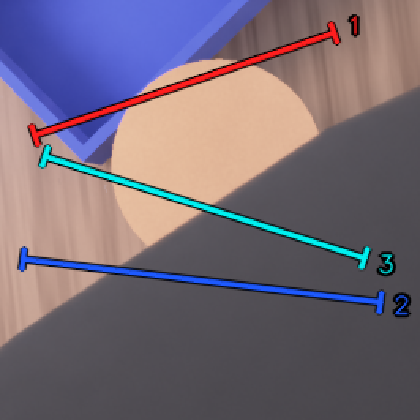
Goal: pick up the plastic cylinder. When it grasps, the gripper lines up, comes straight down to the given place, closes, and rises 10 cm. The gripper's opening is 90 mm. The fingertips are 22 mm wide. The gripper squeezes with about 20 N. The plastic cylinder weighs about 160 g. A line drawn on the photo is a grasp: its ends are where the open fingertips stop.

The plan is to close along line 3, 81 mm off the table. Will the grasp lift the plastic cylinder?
Yes
